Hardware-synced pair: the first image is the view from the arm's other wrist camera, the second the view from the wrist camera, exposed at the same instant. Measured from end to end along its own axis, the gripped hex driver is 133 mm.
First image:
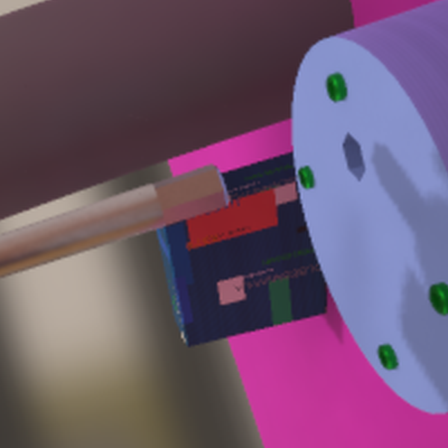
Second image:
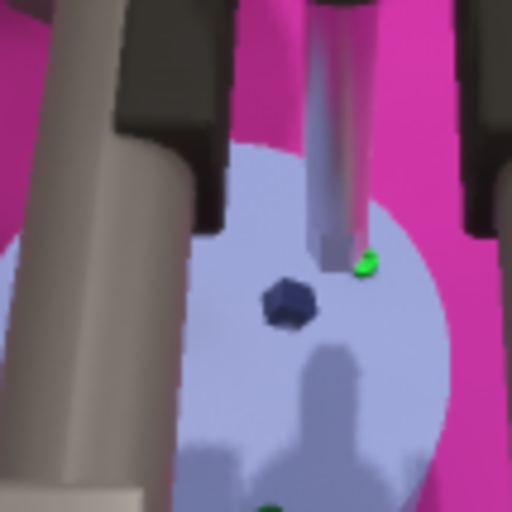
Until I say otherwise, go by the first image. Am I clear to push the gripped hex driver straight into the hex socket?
Not yet. Tilt the gripped hex driver's tail end 3 degrees closer to the camera, pivoting on its tip. Turn it 18 degrees clockwise, as seen from its tail end. Move the gripped hex driver 1.9 mm down in the image and 4.9 mm farther from the camera. Then slide it straight in.
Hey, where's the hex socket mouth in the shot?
(353,157)
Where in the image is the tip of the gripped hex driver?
(221,183)
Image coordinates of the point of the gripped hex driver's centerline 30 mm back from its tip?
(41,242)
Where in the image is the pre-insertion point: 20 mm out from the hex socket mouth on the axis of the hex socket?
(222,195)
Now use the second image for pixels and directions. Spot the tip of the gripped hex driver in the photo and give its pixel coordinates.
(336,249)
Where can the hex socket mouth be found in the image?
(289,305)
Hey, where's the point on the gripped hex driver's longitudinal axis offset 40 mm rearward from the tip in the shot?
(340,66)
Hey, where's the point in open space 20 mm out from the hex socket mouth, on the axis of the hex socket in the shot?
(297,235)
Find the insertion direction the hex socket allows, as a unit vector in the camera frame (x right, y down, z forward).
[-0.09, 0.62, 0.78]
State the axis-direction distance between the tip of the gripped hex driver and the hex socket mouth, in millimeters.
20.6 mm
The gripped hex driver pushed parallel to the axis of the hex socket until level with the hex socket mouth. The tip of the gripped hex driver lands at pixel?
(325,320)
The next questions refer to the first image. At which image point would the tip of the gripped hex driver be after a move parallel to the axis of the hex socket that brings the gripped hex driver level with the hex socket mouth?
(362,142)
